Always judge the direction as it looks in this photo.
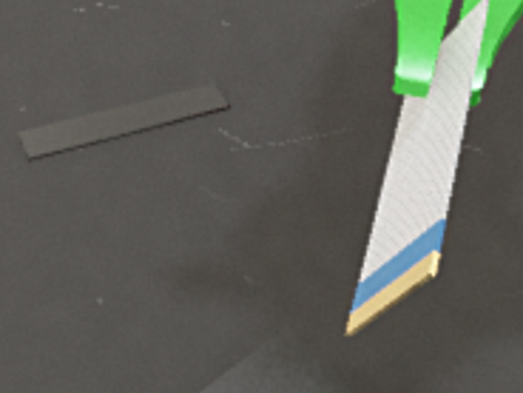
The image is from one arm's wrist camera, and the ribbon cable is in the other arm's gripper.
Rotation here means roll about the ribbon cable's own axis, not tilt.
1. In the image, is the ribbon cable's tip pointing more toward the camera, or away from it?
Toward

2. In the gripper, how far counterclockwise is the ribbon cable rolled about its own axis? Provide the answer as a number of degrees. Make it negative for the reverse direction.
-28
